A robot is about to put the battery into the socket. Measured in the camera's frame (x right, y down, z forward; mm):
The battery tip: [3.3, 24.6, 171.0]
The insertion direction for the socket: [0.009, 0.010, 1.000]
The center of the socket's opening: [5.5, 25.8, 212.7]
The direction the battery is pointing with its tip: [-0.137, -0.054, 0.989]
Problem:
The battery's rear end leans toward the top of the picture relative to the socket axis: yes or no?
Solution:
no
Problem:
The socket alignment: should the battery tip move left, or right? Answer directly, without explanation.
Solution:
right
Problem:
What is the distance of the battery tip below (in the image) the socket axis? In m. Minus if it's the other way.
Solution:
-0.0007
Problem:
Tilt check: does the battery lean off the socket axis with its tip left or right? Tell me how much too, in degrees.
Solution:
8° left
